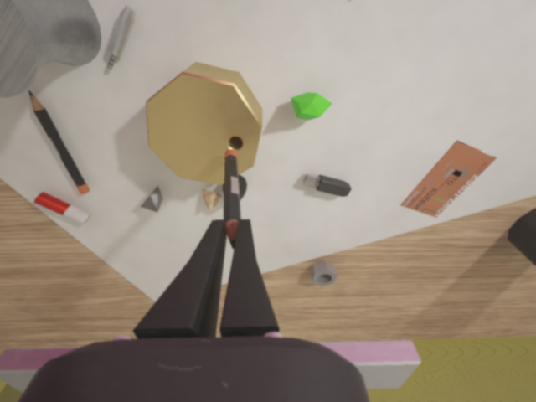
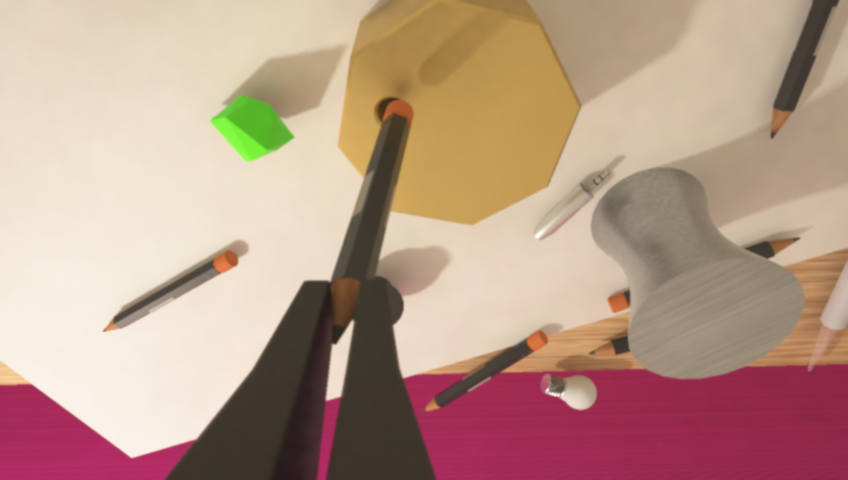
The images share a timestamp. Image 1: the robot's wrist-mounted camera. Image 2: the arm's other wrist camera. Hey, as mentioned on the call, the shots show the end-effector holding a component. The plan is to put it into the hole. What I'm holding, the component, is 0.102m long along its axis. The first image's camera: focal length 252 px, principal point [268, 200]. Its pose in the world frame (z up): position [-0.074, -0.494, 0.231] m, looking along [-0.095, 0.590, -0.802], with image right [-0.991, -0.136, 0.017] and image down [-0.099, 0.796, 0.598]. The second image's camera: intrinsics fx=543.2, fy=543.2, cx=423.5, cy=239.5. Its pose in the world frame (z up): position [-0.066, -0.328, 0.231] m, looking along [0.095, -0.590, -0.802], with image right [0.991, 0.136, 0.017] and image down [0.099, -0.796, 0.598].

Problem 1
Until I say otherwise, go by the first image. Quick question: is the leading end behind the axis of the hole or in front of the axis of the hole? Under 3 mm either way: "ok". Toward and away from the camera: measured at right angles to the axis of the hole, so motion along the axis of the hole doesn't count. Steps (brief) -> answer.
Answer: The first image: leading end at [231, 154], hole at [235, 143]
The second image: leading end at [400, 111], hole at [392, 113]
Let g be the gap along the axis, d the offset away from the first image's camera, and s the offset to the right in the first image
s ≈ -1.8 mm
In the first image it looks 8.5 mm out along the axis: 0.42 g + 0.91 d + 0.01 s = 8.5
In the second image it looks -0.9 mm out along the axis: 0.4 g - 0.9 d - 0.16 s = -0.9
Solving: g = 8.9 mm, d = 5.3 mm
So: Behind
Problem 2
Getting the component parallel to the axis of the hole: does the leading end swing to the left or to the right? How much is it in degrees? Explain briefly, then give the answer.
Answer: Leading end at [231, 154]
50 mm back along its center line: [231, 187]
If it were straight, that would be at [222, 191]
The difference has a component of 7.9 px to the right
At about 1.67 px/mm, that's 7.9 / 1.67 = 4.7 mm
Its back end leans asin(4.7 / 50) = 5° that way, so its leading end points to the left
So: Right, 5°
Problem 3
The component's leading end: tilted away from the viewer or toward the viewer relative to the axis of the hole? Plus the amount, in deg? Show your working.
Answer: If it were straight, the component would be seen about 27° from end-on
It's seen about 23° from end-on
Its back end leans 27 - 23 = 4° toward the viewer, so its leading end points away from the viewer
So: Away, 4°
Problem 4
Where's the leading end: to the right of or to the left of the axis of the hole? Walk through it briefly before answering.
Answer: Leading end at [231, 154], hole at [235, 143]
Gap along the axis ≈ 9.0 mm
Pushed straight in, it lands at [232, 149]
Its miss has a component of 2.3 px to the left
Scale that way ≈ 1.28 px/mm
Offset = 2.3 / 1.28 = 1.8 mm
So: Left
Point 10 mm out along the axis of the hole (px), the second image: [391, 125]
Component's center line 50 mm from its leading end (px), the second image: [376, 194]
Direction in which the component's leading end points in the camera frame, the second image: [0.10, -0.64, 0.77]
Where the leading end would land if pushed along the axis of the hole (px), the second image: [400, 101]
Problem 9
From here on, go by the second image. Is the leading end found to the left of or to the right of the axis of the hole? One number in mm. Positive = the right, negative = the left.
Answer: 2.8
